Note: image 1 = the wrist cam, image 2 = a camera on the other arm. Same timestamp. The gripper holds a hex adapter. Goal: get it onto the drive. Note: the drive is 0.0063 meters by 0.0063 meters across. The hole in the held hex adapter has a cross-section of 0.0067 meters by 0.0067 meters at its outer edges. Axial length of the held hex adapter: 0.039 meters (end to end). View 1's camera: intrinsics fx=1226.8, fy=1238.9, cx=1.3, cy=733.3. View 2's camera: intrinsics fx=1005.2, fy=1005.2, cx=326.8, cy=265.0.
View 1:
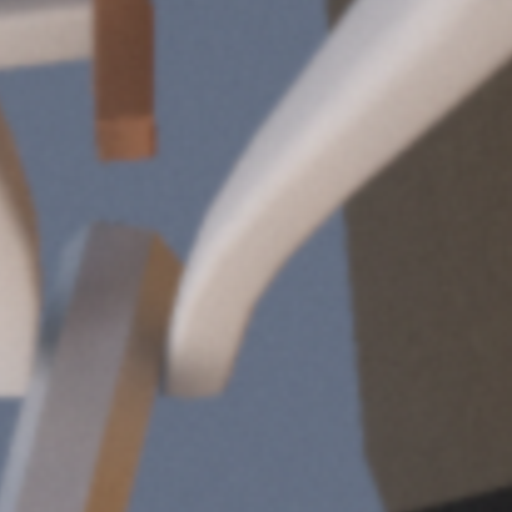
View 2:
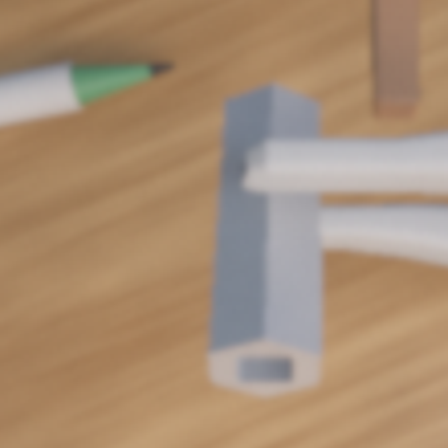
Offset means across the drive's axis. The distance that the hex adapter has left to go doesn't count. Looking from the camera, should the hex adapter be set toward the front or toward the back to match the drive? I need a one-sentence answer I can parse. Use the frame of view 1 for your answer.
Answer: It should be set toward the front.

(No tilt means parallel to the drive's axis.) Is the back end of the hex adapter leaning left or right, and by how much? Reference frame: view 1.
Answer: Left, 14.1°
